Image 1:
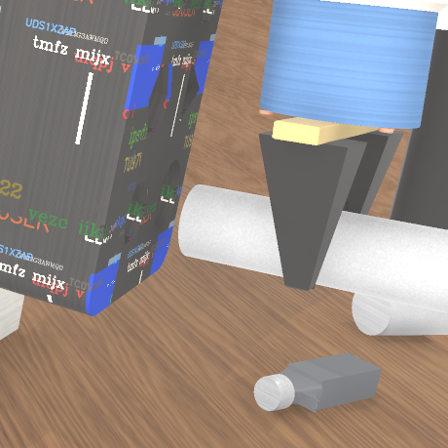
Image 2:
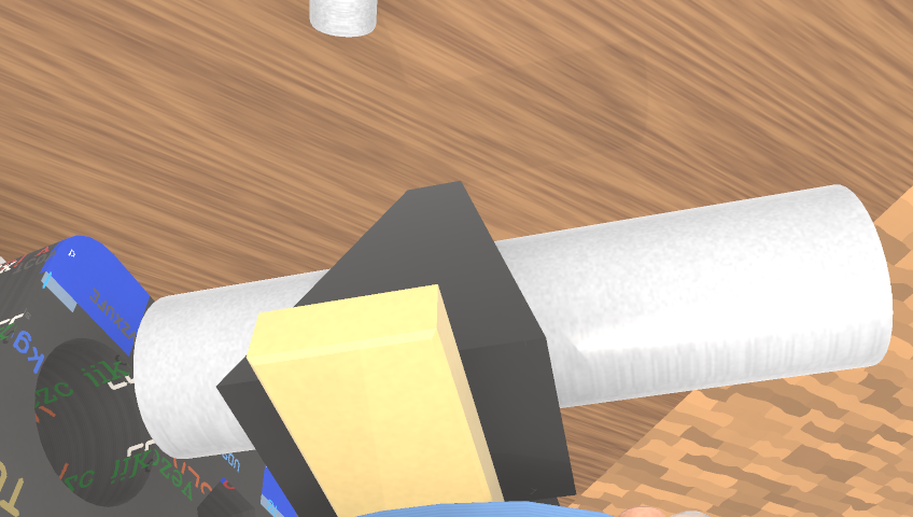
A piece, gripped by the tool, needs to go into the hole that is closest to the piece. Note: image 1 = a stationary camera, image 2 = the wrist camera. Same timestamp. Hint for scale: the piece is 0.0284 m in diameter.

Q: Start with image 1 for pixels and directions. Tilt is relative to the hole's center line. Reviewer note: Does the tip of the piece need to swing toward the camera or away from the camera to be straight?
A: The tip needs to swing 9° toward the camera.
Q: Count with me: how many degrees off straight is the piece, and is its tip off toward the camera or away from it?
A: 9 degrees, away from the camera.
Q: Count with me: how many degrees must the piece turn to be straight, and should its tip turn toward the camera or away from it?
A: 9 degrees, toward the camera.
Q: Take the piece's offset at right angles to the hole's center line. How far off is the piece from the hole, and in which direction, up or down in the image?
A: 6.7 mm down
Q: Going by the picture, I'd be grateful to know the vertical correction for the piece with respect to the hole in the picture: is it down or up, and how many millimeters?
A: Up, 6.7 mm
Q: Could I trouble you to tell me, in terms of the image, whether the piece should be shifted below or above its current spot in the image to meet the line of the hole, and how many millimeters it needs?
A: Above, 6.7 mm
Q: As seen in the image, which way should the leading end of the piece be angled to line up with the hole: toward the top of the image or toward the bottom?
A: top
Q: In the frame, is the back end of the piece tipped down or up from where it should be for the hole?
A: up
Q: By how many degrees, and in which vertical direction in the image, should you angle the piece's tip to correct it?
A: 4° up
